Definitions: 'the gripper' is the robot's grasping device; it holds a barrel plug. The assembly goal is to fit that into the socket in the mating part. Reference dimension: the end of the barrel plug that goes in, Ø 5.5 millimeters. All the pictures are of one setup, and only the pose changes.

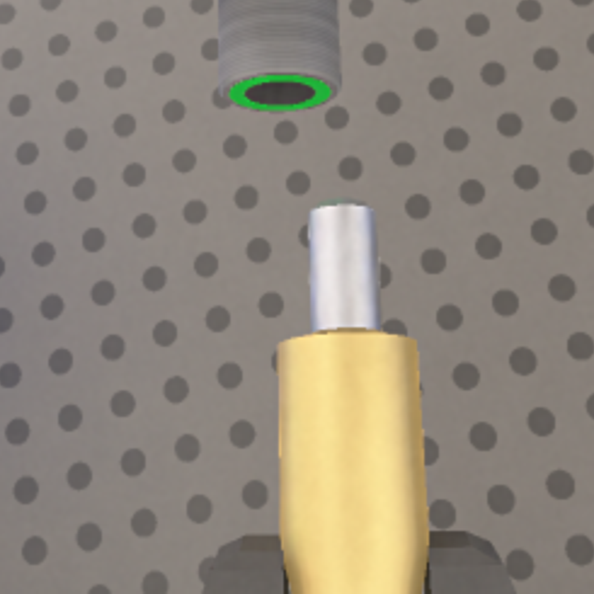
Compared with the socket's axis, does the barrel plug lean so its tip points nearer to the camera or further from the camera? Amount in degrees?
0 deg

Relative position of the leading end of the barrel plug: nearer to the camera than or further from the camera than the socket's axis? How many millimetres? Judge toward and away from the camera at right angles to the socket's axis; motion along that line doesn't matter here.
2.0 mm nearer

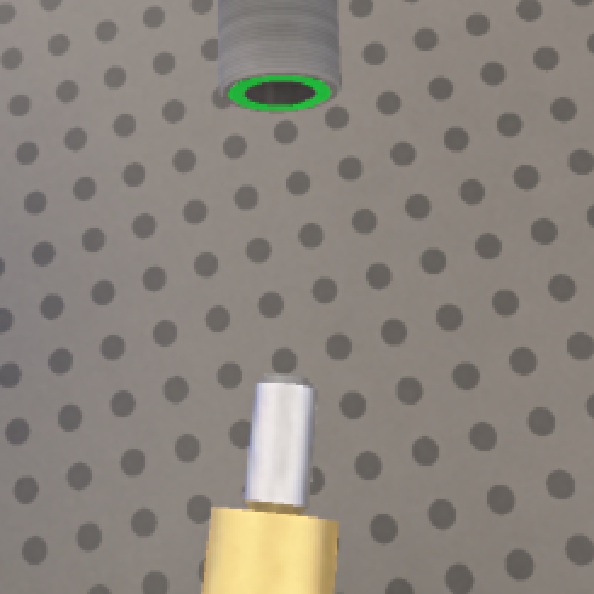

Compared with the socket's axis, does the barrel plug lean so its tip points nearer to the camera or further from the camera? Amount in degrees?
0 deg

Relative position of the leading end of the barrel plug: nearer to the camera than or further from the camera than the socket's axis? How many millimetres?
11.7 mm further

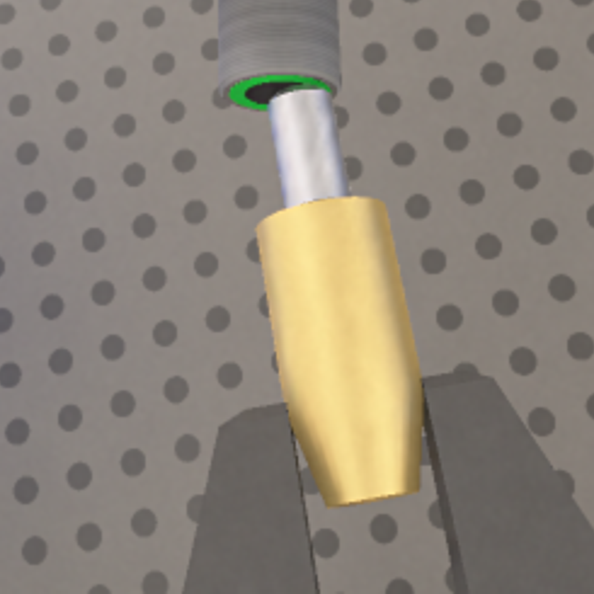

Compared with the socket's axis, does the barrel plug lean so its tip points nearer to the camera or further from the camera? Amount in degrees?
1 deg further

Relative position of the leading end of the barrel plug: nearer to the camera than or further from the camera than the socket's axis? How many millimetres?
1.1 mm nearer

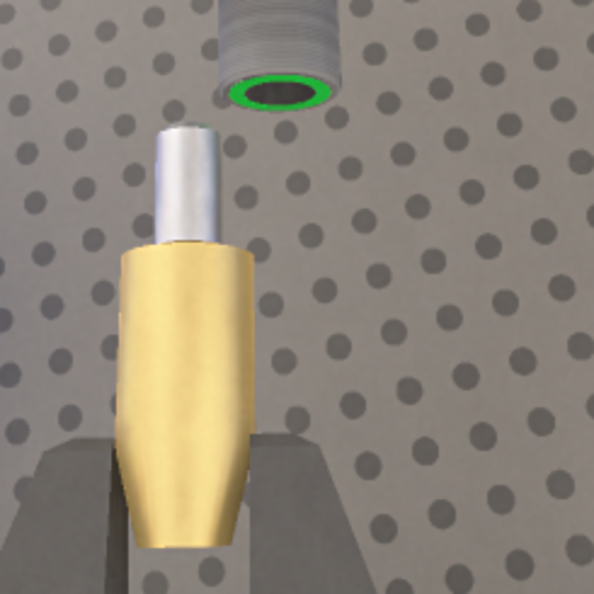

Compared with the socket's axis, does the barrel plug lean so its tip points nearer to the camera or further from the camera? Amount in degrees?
0 deg

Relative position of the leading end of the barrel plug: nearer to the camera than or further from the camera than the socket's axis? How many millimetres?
0.4 mm further

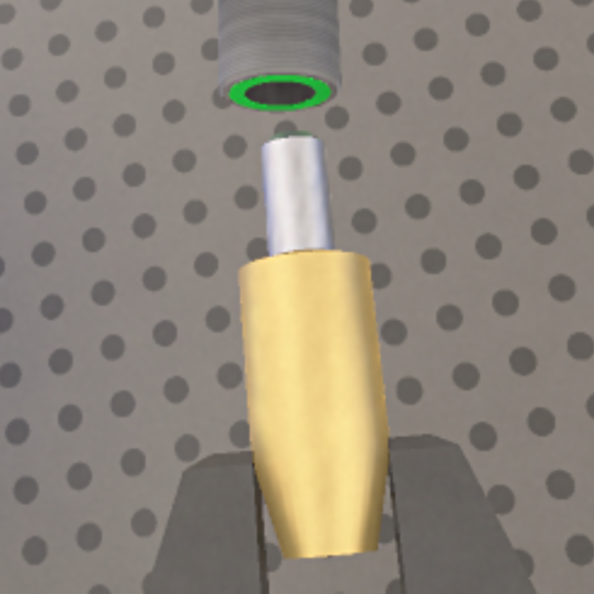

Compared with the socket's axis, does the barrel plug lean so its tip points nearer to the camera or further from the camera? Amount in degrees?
0 deg

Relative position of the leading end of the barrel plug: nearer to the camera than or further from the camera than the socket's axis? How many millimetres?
0.8 mm further

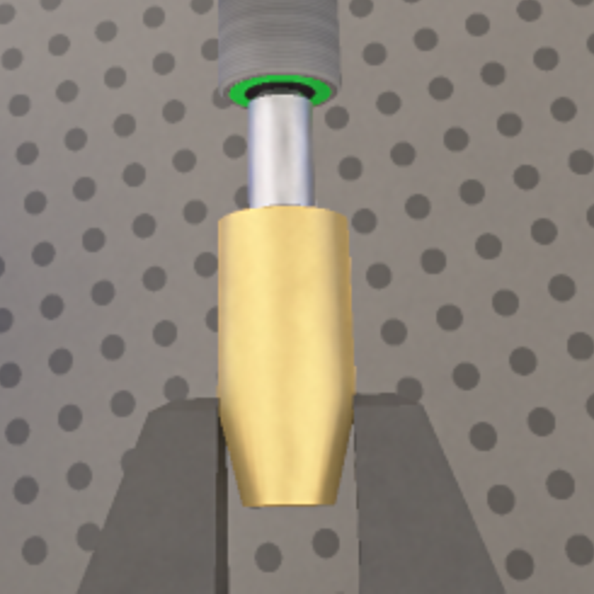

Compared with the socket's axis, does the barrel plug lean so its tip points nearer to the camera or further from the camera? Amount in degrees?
0 deg

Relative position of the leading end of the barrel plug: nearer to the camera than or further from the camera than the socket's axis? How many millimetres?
0.0 mm

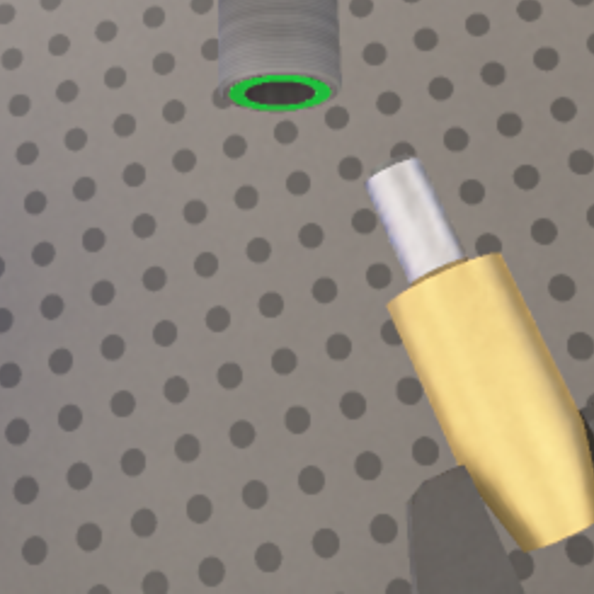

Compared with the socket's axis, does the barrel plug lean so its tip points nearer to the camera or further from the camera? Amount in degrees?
2 deg nearer

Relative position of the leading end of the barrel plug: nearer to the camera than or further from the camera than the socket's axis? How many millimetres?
6.0 mm further

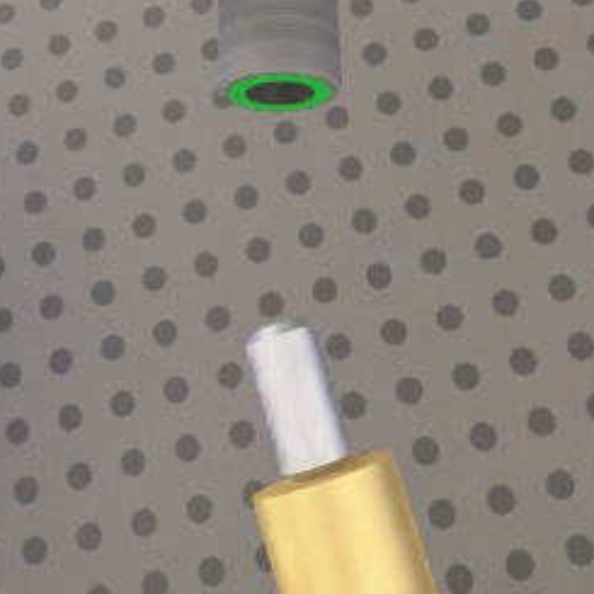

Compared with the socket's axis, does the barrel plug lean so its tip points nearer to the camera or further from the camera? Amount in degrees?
9 deg nearer

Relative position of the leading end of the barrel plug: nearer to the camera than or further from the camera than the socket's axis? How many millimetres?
5.0 mm nearer
